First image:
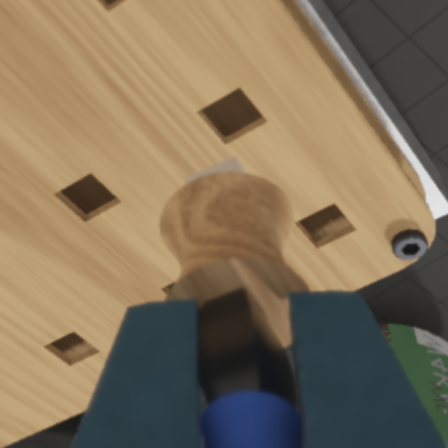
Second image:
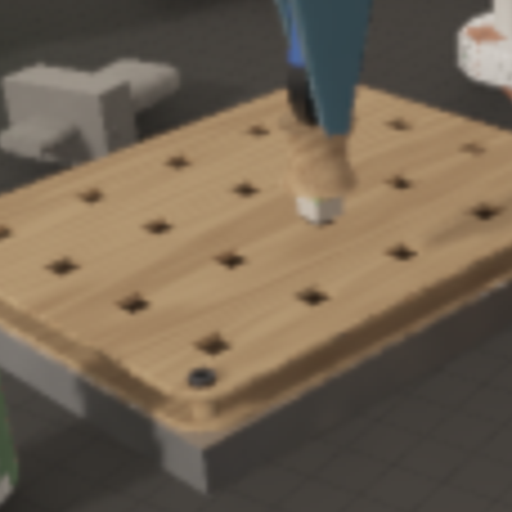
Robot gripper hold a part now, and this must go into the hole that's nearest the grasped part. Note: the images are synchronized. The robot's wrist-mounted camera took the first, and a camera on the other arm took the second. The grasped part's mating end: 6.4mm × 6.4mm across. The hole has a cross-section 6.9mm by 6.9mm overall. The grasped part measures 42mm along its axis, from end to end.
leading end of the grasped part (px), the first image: (222, 184)
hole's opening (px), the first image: (232, 116)
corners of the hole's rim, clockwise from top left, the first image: (196, 112), (239, 87), (268, 121), (225, 145)
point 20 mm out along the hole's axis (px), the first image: (240, 222)
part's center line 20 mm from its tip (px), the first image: (238, 319)
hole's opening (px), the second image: (314, 295)
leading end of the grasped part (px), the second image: (321, 213)
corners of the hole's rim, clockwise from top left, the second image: (290, 296), (315, 283), (339, 294), (313, 307)
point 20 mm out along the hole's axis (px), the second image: (307, 202)
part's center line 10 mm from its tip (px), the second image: (319, 166)
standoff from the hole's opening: 16.4 mm
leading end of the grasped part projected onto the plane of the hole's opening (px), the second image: (326, 289)
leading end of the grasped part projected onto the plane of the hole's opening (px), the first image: (218, 100)
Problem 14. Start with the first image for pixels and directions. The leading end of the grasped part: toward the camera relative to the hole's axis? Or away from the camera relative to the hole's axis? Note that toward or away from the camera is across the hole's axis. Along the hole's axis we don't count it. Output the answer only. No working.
toward
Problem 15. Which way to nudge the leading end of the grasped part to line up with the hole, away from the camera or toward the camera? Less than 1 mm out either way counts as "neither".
away
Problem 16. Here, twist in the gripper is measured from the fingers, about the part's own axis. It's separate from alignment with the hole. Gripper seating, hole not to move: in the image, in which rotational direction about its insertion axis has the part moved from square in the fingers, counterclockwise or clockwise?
Counterclockwise
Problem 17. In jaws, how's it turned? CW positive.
-23°
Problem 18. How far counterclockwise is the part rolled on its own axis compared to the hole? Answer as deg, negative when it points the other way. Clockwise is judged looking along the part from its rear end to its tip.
-8
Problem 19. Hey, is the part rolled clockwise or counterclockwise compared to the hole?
clockwise
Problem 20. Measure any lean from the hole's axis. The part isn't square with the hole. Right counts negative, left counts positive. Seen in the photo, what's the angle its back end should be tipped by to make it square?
3°
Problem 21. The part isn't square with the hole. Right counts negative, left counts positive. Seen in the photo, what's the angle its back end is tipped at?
-3°
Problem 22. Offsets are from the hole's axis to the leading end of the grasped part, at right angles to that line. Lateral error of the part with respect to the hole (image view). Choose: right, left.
Left
